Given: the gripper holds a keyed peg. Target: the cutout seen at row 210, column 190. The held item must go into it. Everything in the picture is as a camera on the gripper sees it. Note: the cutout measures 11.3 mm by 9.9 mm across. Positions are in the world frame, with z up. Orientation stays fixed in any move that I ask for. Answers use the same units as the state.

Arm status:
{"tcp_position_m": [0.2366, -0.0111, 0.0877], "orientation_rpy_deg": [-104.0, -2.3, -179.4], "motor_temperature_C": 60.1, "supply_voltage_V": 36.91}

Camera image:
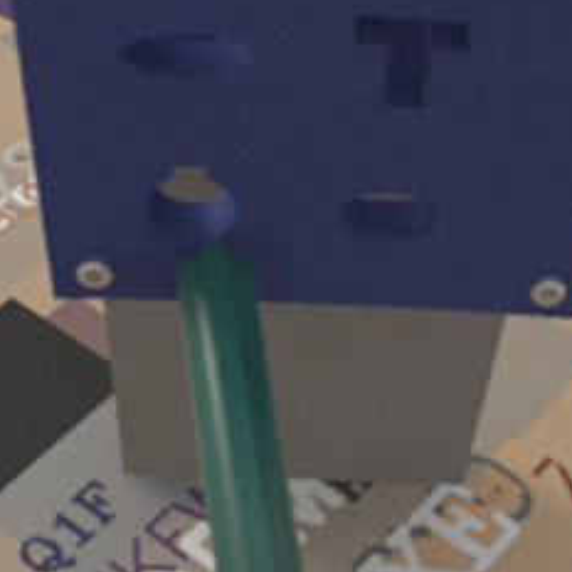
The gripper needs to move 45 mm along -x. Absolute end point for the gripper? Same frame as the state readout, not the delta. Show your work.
Now at [0.2366, -0.0111, 0.0877]
Move by [-0.0450, 0.0000, 0.0000]
x: 0.2366 - 0.0450 = 0.1916
y: -0.0111 + 0.0000 = -0.0111
z: 0.0877 + 0.0000 = 0.0877
Answer: [0.1916, -0.0111, 0.0877]
